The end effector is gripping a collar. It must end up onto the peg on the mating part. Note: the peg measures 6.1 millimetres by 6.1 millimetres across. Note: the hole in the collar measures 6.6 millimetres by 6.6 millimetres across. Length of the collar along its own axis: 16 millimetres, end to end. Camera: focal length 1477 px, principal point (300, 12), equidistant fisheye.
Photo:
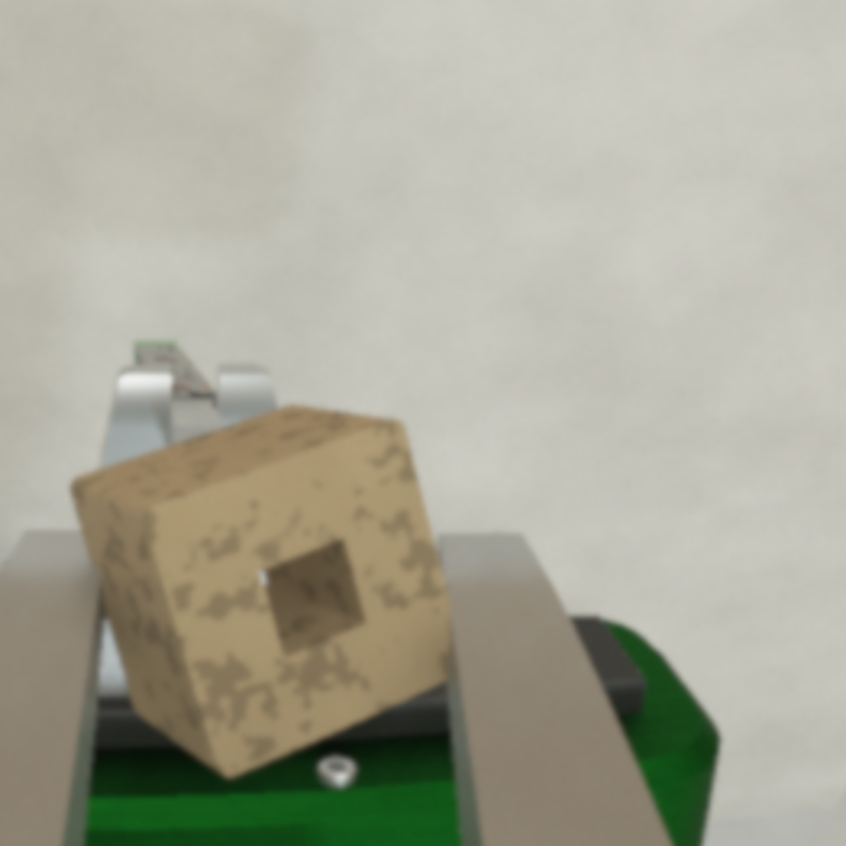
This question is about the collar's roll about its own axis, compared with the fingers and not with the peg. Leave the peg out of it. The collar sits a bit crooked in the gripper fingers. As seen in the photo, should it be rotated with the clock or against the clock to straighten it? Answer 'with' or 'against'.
with

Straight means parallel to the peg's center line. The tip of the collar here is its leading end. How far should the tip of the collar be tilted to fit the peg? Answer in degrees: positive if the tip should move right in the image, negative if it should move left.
+19°

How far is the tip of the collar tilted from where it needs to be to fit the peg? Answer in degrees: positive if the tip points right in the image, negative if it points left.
-19°

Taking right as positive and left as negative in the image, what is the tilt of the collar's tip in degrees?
-19°

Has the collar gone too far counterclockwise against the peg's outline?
Yes

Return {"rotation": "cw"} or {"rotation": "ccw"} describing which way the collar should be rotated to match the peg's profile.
{"rotation": "cw"}

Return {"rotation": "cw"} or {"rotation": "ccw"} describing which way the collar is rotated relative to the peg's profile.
{"rotation": "ccw"}

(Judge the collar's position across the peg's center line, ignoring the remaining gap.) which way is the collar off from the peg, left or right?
left

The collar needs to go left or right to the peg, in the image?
Right

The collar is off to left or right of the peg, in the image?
Left
